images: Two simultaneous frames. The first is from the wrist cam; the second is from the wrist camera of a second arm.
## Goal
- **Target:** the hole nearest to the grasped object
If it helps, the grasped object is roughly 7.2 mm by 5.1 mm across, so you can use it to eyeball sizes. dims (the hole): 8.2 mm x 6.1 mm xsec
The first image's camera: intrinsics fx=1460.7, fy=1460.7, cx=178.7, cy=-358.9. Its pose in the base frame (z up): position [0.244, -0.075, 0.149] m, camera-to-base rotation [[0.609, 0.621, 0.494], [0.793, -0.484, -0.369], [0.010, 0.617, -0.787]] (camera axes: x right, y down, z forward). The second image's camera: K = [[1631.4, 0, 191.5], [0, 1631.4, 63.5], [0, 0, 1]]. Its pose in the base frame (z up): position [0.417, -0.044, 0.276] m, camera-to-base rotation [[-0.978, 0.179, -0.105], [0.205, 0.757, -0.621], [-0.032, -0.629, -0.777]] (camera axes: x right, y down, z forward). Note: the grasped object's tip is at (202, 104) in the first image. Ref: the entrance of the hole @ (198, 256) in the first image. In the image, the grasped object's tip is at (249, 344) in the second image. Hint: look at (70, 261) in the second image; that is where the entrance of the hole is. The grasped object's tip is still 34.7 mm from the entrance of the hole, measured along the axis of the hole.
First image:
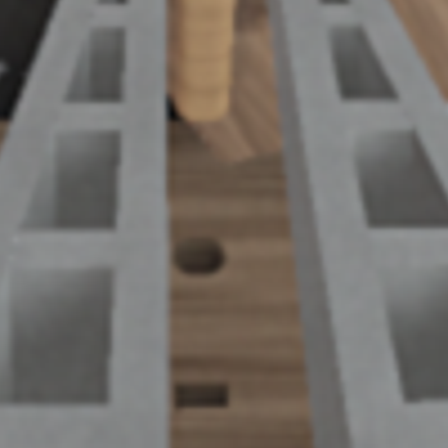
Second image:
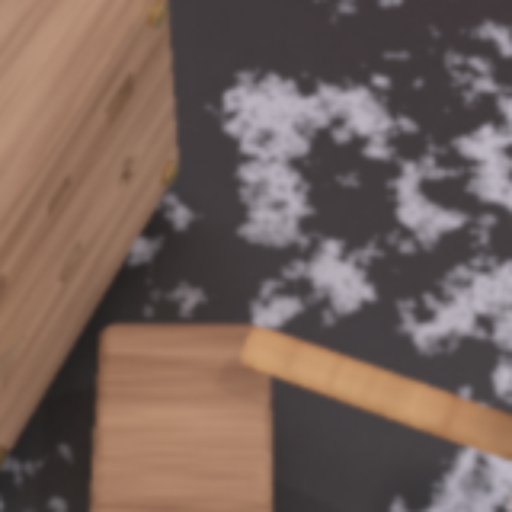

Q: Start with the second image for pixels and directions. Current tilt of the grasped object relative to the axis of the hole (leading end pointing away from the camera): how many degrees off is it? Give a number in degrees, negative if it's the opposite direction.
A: 4.7
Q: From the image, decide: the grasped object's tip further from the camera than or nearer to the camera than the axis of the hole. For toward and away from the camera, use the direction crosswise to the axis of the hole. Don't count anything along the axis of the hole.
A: Further
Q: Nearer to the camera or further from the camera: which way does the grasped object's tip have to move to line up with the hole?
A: Nearer
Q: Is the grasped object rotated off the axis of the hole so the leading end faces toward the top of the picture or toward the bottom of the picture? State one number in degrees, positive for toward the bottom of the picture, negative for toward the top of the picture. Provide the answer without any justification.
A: 2.5
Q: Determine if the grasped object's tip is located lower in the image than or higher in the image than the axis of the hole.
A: Lower
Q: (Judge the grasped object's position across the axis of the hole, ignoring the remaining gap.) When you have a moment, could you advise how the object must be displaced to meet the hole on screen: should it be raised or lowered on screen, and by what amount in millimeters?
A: Raised, 1.4 mm
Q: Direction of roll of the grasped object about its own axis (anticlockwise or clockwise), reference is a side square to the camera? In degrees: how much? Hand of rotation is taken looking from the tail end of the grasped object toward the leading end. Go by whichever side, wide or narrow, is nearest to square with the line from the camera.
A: Hard to tell from this view: somewhere between 50.0° clockwise and 14.0° clockwise. I'd look again from closer, or from another side.
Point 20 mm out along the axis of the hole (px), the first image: (201, 183)
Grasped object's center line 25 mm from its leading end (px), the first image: (205, 5)
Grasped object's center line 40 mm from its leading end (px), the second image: (472, 424)
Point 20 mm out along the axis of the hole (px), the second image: (172, 303)
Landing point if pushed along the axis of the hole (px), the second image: (72, 270)
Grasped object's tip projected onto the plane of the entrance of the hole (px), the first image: (198, 237)
